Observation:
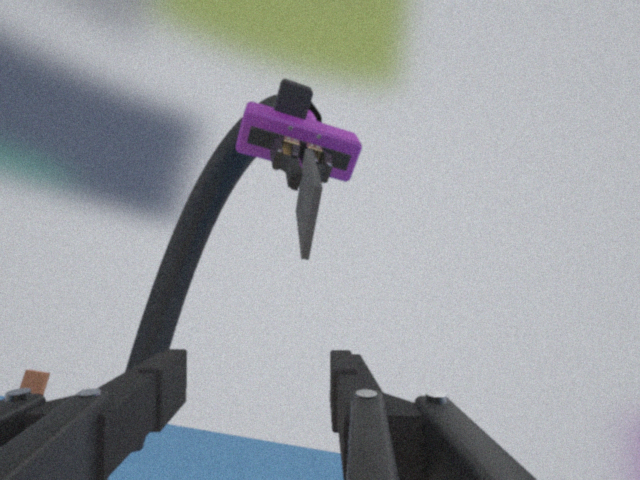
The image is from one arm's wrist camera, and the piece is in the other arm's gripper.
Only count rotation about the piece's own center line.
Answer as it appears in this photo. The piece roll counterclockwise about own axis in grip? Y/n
yes
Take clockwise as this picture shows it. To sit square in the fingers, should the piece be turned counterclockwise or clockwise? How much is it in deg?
clockwise, 8 degrees
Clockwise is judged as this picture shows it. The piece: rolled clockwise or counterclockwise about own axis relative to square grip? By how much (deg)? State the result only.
counterclockwise, 8 degrees
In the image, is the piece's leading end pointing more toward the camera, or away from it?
toward
